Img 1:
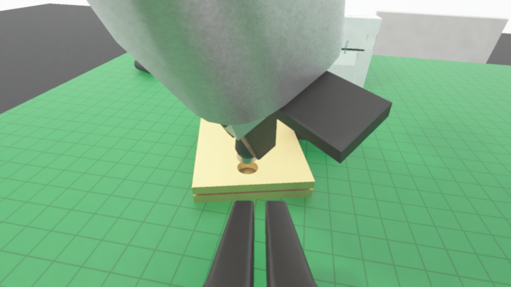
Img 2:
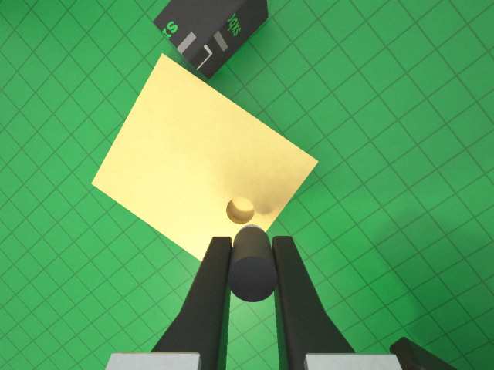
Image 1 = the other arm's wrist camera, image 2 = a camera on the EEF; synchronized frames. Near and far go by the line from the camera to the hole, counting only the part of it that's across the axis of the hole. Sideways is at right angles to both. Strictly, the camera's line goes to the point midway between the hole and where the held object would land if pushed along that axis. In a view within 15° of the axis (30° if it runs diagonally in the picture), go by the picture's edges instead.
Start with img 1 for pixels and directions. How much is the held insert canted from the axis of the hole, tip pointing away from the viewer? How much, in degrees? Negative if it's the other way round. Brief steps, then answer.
Tip at x=246, y=157
10 mm back along its center line: x=248, y=144
If it were straight, that would be at x=246, y=143
The difference has a component of 1.0 px toward the viewer
At about 1.03 px/mm, that's 1.0 / 1.03 = 1.0 mm
Its back end leans asin(1.0 / 10) = 6° that way, so its tip points away from the viewer
Final answer: 6

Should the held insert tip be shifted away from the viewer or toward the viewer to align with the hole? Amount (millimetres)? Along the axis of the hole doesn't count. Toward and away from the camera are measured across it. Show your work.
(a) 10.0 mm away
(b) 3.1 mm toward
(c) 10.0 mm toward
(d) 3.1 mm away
Img 1: tip at x=246, y=157, hole at x=247, y=167
Img 2: tip at x=251, y=237, hole at x=240, y=210
Let g be the gap along the axis, d the offset away from img 1's camera, and s the offset to the right in img 1
s ≈ -0.8 mm
In img 1 it looks 5.8 mm out along the axis: 0.77 g + 0.64 d = 5.8
In img 2 it looks 9.8 mm across the axis (right is positive): -0.99 d + 0.17 s = 9.8
Solving: g = 15.9 mm, d = -10.0 mm
Final answer: a
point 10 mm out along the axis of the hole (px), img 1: x=247, y=154
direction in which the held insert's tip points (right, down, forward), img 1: [-0.11, 0.76, 0.64]
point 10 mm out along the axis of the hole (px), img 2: x=236, y=216
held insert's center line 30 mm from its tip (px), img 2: x=252, y=274
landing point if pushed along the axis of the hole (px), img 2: x=255, y=225
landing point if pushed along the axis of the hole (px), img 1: x=246, y=177
